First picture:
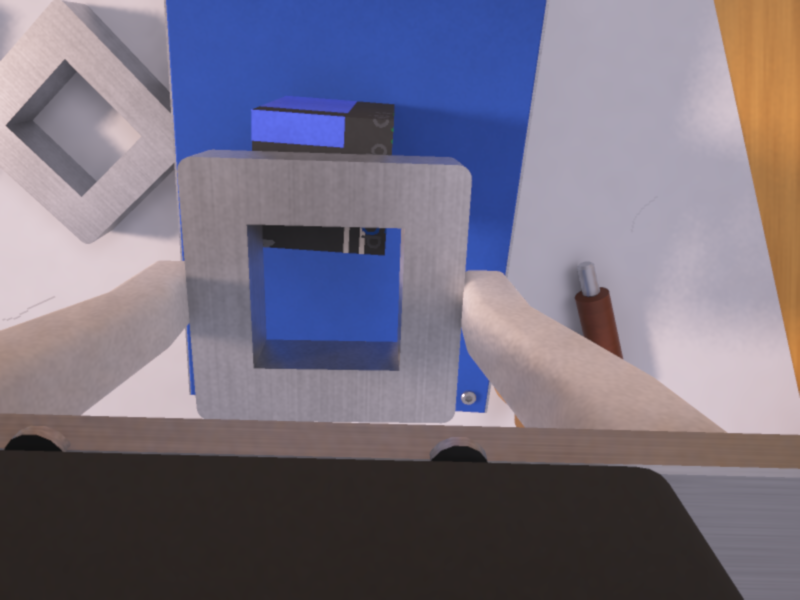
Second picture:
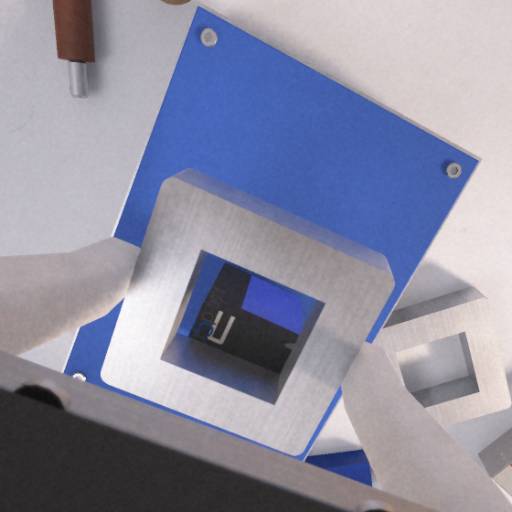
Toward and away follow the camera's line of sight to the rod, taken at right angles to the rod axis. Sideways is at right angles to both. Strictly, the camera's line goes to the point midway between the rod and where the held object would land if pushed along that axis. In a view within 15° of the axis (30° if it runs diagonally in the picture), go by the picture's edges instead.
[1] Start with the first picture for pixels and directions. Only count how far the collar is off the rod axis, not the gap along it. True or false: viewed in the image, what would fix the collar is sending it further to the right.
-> False
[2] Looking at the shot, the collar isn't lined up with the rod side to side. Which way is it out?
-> Right
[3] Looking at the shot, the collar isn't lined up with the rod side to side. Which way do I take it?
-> Left
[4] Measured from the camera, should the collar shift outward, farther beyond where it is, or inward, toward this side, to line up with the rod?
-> Inward
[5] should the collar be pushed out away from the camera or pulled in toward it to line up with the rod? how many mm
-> pulled in toward the camera, 15.7 mm
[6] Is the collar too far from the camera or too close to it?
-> Too far from the camera, by 15.7 mm.
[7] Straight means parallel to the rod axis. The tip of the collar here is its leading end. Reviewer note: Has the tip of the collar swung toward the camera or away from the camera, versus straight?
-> The tip has swung 4° away from the camera.
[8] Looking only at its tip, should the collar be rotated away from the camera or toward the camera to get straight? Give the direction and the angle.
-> Toward the camera, 4°
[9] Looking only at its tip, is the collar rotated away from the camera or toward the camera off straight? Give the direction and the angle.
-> Away from the camera, 4°
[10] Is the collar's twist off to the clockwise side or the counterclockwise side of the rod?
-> counterclockwise
